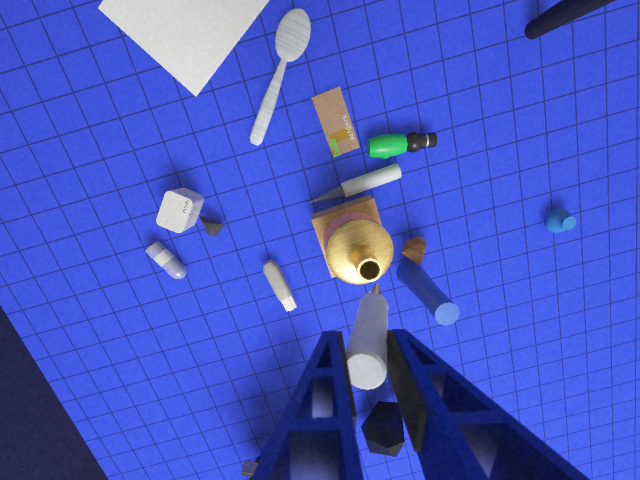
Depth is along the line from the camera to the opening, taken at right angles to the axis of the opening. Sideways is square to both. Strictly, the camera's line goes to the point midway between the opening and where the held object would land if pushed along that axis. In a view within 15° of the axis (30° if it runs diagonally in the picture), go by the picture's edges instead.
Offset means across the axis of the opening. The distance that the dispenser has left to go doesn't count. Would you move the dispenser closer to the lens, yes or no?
Yes
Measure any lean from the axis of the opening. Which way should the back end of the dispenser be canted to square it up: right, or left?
It should be canted right.
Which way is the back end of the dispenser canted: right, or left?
It's canted left.
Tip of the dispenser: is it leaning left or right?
Right.
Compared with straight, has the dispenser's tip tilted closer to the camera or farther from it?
Farther from the camera.
